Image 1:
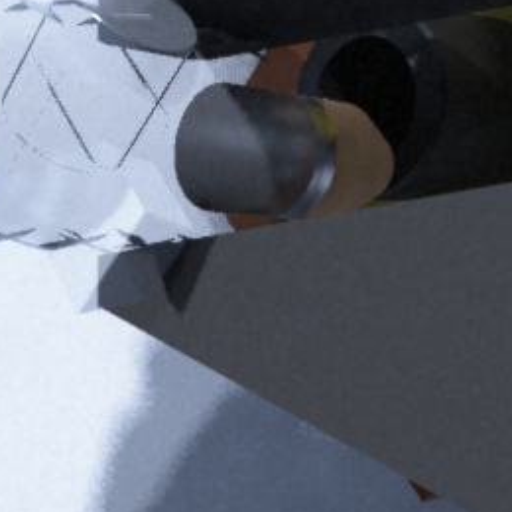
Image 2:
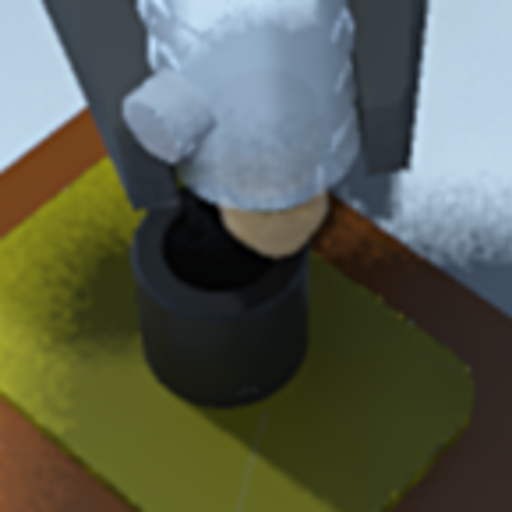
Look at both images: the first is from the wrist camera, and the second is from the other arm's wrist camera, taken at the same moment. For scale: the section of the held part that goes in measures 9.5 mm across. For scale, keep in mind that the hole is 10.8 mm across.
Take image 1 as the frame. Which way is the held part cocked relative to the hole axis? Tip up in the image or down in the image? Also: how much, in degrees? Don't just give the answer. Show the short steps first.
Tip at [367, 166]
30 mm back along its center line: [70, 128]
If it were straight, that would be at [70, 161]
The difference has a component of 32.8 px up in the image
At about 15.04 px/mm, that's 32.8 / 15.04 = 2.2 mm
Its rear end leans asin(2.2 / 30) = 4° that way, so its tip points down in the image
Answer: Down, 4 degrees
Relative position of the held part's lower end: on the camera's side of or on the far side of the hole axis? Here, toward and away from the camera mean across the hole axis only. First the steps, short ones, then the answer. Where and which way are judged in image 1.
Image 1: tip at [367, 166], hole at [362, 102]
Image 2: tip at [278, 232], hole at [220, 244]
Let g be the gap along the axis, d the offset away from image 1's camera, and s the offset downward in image 1
s ≈ 5.2 mm
In image 1 it looks -1.0 mm out along the axis: 0.66 g + 0.75 d - 0.03 s = -1.0
In image 2 it looks 0.8 mm out along the axis: 0.6 g - 0.79 d - 0.1 s = 0.8
Solving: g = 0.3 mm, d = -1.4 mm
Answer: Camera's side
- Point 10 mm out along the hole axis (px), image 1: [276, 96]
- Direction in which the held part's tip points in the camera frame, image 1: [0.81, 0.00, 0.58]
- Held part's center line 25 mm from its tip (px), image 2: [252, 45]
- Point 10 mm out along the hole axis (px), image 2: [216, 175]
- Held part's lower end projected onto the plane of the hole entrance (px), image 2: [278, 234]
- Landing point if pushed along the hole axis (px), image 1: [370, 166]
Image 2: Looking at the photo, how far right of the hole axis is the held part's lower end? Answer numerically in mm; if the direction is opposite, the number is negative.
5.3
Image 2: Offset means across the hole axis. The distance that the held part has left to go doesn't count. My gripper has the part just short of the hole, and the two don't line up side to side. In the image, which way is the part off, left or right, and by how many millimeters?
Right, 5.3 mm
